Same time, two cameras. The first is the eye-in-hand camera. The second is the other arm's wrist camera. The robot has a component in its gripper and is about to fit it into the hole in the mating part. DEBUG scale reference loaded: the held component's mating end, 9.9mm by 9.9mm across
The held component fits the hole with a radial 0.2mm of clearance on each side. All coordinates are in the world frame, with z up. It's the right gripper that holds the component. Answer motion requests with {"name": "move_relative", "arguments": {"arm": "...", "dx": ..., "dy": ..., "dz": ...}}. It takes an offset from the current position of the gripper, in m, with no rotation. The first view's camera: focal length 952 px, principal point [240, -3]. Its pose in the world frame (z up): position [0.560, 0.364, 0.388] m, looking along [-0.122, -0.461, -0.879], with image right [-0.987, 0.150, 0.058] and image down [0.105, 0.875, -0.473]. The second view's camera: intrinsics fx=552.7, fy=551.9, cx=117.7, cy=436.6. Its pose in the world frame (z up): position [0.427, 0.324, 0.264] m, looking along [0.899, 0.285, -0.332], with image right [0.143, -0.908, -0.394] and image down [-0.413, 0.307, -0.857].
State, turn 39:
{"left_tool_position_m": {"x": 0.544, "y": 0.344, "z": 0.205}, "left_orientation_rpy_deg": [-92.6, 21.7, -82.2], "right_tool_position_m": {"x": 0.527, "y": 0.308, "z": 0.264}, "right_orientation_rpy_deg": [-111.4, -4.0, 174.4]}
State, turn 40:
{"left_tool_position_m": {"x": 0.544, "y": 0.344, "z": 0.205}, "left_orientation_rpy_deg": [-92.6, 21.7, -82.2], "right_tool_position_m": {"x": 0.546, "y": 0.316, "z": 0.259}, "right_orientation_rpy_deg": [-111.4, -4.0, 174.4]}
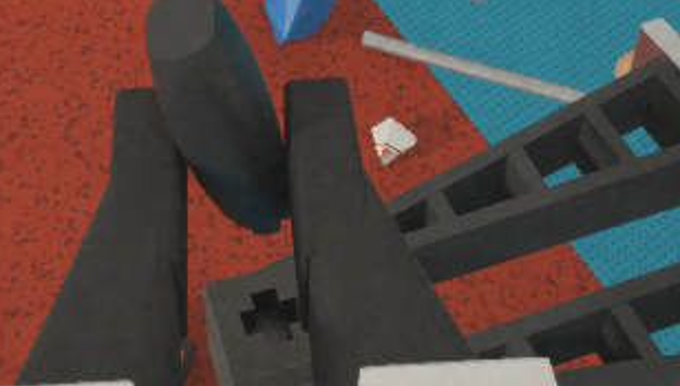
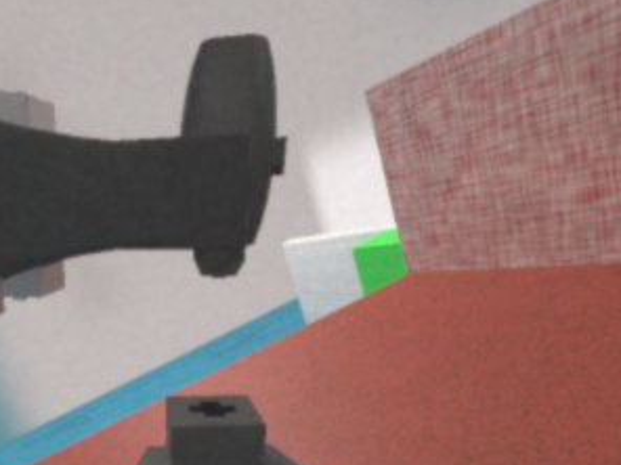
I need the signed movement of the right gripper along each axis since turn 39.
{"x": 0.019, "y": 0.008, "z": -0.005}

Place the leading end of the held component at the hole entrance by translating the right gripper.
{"name": "move_relative", "arguments": {"arm": "right", "dx": -0.001, "dy": 0.010, "dz": -0.026}}
